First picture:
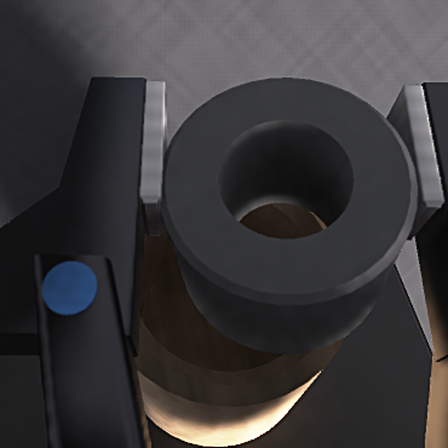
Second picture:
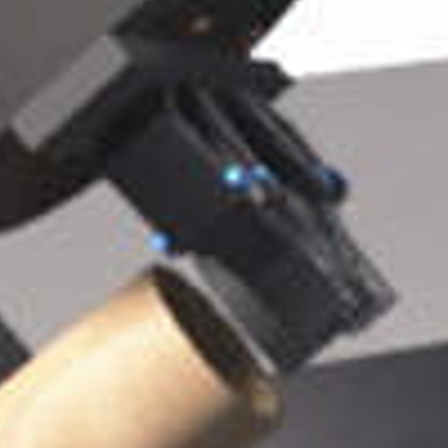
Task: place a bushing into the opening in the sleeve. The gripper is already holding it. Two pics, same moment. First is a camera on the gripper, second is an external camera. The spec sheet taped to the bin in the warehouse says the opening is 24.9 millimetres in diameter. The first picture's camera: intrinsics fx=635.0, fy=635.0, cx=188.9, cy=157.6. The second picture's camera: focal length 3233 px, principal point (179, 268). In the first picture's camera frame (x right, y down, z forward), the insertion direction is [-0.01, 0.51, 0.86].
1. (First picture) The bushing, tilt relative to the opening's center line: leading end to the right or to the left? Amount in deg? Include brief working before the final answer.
Leading end at (281, 250)
10 mm back along its center line: (282, 215)
If it were straight, that would be at (293, 214)
The difference has a component of 9.9 px to the left
At about 9.47 px/mm, that's 9.9 / 9.47 = 1.0 mm
Its tail end leans asin(1.0 / 10) = 6° that way, so its leading end points to the right
So: 6 degrees right
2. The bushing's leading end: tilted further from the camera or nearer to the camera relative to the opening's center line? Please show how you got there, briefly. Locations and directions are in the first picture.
If it were straight, the bushing would be seen about 24° from end-on
It's seen about 22° from end-on
Its tail end leans 24 - 22 = 2° nearer to the camera, so its leading end points further from the camera
So: Further
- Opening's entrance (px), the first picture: (226, 269)
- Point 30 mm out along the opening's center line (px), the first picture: (245, 149)
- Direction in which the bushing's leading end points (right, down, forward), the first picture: [0.10, 0.50, 0.86]
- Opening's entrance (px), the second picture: (218, 342)
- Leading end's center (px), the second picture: (241, 317)
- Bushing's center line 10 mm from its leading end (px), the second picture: (289, 278)
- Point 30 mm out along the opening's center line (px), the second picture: (359, 227)
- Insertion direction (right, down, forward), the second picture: [-0.75, 0.62, 0.22]
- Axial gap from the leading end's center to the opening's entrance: 7.0 mm
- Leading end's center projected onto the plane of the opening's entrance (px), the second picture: (208, 344)
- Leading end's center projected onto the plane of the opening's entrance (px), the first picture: (274, 271)
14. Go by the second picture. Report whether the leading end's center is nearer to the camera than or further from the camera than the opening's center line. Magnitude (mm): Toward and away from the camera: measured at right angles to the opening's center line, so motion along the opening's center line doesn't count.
6.1 mm nearer
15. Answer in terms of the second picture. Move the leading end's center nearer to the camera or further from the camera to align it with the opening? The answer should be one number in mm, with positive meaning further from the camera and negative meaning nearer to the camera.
6.1
